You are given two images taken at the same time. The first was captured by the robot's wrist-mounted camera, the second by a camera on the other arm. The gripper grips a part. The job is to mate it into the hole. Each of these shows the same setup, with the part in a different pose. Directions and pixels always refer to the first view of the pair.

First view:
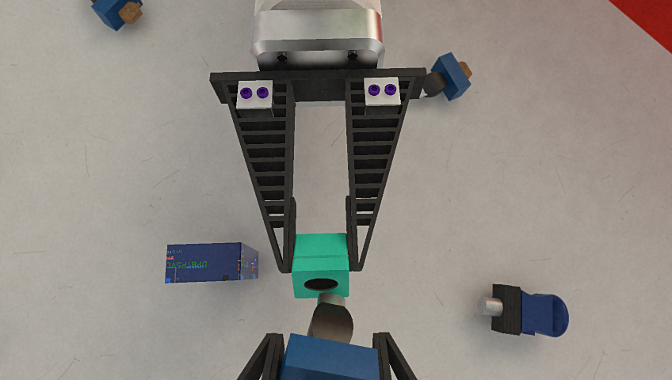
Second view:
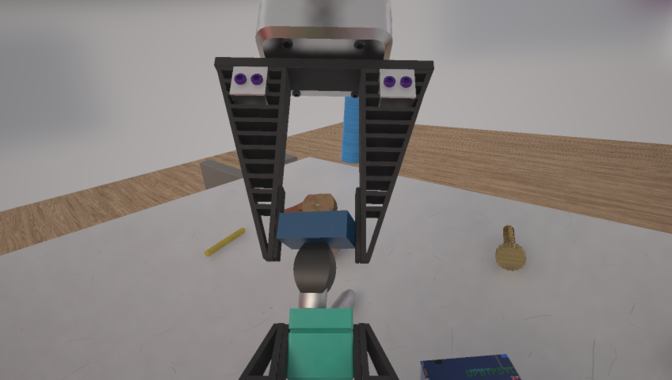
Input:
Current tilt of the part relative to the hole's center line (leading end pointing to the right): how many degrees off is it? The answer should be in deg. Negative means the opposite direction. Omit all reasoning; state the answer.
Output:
+3
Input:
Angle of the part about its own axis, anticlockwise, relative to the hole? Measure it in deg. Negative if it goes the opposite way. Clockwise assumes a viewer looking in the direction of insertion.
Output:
-15
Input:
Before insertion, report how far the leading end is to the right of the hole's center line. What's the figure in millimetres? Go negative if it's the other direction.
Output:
+4.5
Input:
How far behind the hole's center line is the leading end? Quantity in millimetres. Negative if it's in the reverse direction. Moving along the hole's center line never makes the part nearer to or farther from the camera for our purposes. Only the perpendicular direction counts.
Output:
+5.8
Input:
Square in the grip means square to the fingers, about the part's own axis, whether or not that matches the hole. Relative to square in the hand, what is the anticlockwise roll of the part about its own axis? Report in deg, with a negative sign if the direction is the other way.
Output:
-15
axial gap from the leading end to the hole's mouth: 1.9 mm

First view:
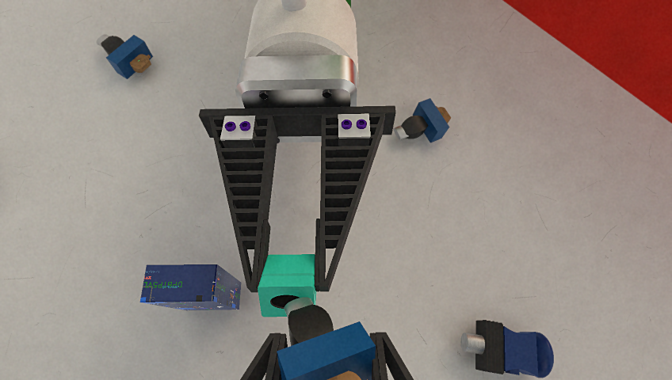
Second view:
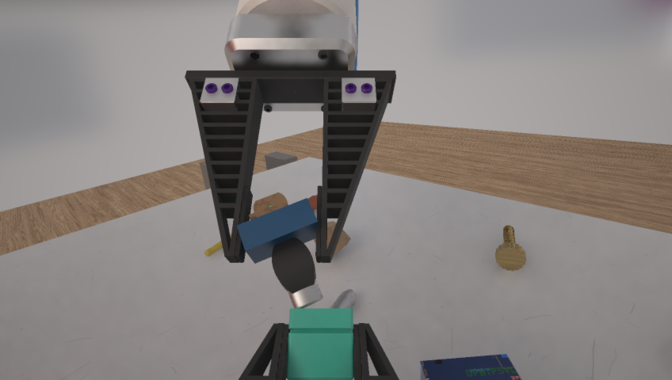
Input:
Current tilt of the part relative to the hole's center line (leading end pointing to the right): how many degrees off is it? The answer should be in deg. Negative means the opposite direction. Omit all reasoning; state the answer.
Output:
-24
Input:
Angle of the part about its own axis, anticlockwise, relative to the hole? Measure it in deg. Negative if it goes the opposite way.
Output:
0
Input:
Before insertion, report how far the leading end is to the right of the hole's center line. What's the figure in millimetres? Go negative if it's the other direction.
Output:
+4.5
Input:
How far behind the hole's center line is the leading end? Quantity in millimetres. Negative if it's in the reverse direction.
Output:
-2.4
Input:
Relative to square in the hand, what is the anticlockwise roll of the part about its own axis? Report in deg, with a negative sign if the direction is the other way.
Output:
0
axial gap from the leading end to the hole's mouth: 2.4 mm

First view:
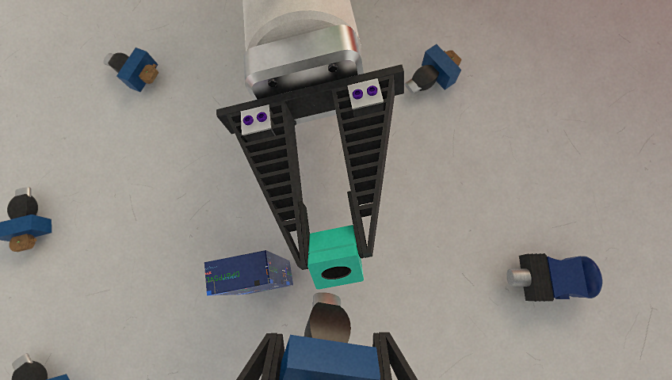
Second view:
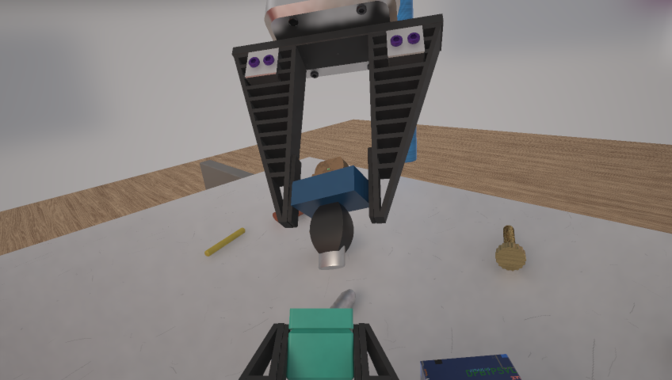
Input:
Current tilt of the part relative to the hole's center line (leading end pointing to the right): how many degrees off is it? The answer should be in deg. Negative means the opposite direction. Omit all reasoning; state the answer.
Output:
0
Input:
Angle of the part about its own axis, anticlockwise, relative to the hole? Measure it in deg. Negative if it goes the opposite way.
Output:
-29
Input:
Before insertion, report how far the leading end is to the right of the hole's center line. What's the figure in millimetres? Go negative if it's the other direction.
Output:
-4.3
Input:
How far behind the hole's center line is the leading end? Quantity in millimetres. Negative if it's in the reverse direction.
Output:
-2.4
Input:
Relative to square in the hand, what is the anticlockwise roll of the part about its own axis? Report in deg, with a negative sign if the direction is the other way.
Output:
-16
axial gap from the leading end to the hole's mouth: 16.3 mm

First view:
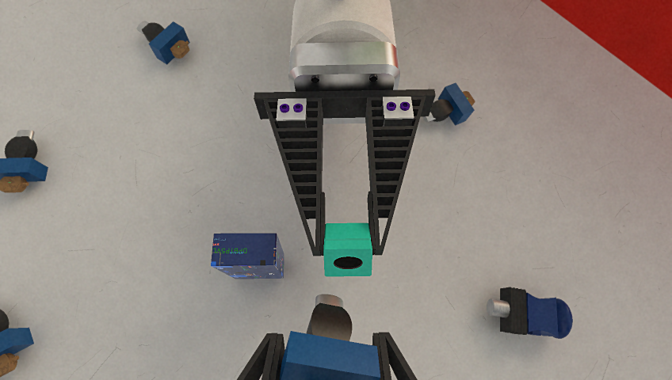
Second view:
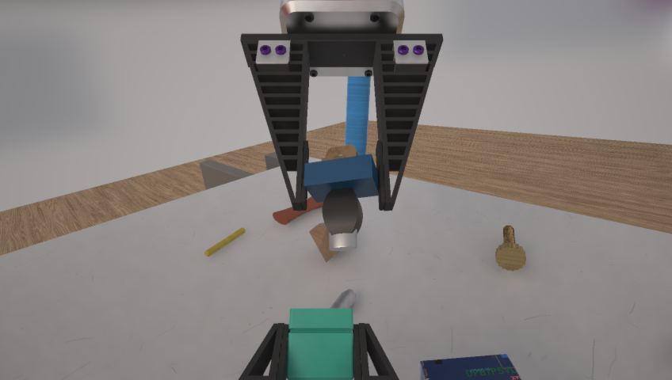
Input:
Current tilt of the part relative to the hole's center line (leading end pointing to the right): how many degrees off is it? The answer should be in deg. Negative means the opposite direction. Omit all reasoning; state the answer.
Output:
0
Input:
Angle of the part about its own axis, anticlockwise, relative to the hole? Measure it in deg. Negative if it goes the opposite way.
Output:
-15
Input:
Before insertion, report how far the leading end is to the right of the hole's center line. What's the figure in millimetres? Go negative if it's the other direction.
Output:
-8.4
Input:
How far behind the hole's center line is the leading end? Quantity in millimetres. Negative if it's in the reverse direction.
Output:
-1.1
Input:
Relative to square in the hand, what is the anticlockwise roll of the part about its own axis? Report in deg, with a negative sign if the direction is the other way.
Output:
-15
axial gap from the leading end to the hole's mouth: 24.7 mm
